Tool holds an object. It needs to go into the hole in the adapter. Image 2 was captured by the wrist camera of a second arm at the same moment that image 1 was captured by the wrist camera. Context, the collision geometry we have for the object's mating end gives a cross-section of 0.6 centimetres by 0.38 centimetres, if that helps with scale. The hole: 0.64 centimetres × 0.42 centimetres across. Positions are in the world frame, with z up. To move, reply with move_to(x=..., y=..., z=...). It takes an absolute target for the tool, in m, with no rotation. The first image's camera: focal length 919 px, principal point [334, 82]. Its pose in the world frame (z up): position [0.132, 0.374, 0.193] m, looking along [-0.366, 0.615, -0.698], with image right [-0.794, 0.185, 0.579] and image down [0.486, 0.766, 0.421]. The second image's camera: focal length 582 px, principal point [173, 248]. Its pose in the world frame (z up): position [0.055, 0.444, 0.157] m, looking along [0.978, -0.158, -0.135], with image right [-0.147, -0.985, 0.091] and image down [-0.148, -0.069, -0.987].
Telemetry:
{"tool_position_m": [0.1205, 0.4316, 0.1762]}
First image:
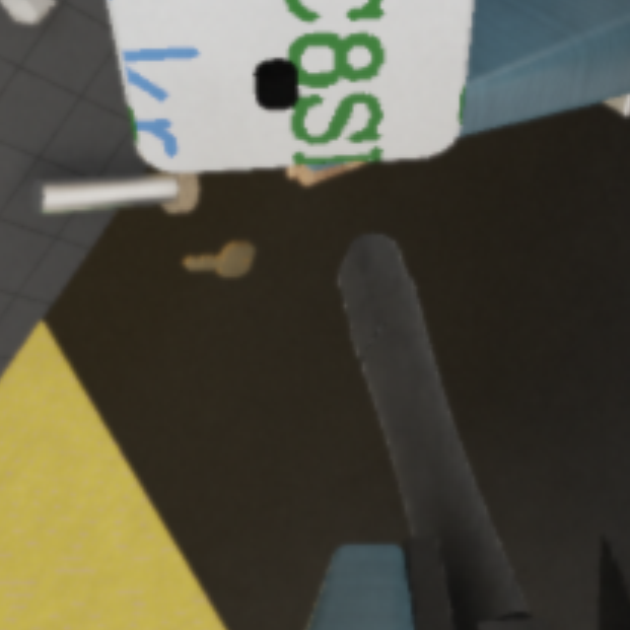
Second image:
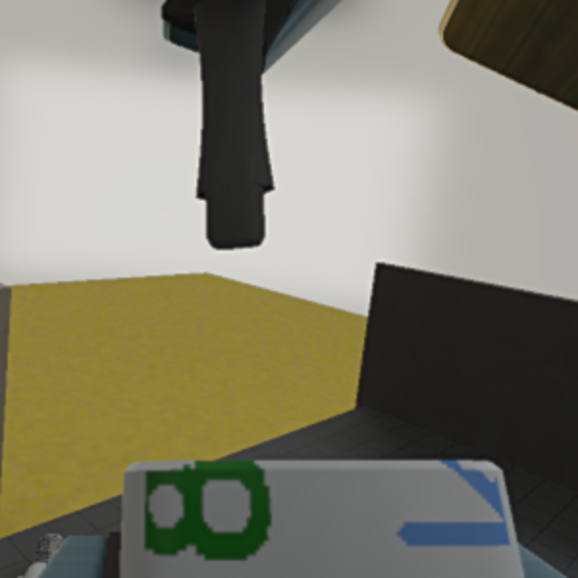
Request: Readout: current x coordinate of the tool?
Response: 0.1205 m
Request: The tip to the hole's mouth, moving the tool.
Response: move_to(x=0.1147, y=0.4293, z=0.1553)
